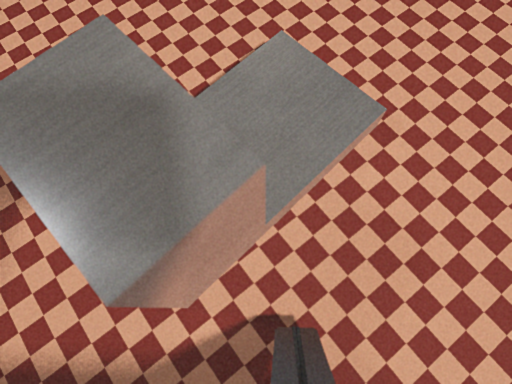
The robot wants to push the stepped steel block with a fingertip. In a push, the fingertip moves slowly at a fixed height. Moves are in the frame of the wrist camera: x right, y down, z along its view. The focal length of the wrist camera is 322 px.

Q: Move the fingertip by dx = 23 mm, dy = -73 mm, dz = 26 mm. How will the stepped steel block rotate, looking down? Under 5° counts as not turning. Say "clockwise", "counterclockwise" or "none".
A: counterclockwise
